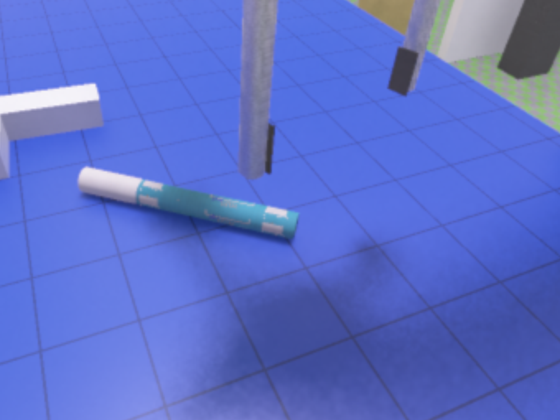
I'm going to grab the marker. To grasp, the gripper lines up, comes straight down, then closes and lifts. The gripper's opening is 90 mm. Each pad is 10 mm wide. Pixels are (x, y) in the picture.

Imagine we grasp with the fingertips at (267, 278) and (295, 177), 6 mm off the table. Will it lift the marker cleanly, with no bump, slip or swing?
Yes
